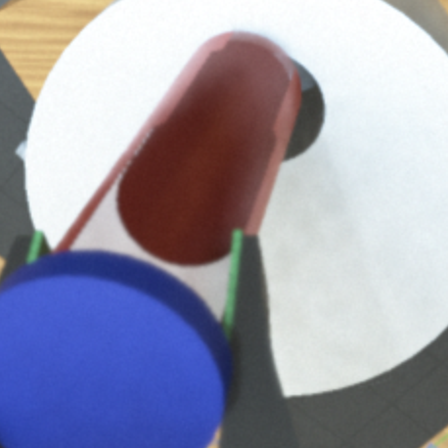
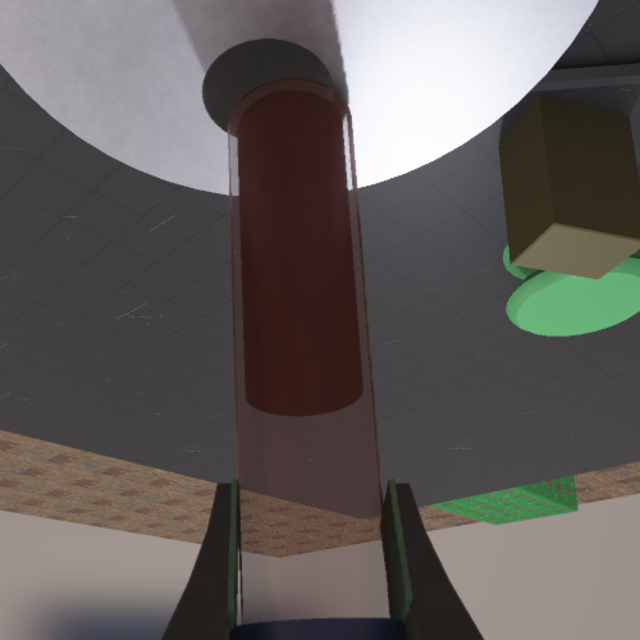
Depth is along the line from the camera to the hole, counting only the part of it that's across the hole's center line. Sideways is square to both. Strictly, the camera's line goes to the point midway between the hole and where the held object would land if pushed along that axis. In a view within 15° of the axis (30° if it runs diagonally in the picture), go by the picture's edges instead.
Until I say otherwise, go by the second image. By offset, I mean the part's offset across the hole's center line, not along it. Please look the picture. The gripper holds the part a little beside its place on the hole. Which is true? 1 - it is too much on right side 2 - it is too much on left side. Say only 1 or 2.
1
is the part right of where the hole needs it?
yes
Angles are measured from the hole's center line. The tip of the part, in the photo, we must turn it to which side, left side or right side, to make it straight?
right
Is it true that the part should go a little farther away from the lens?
No
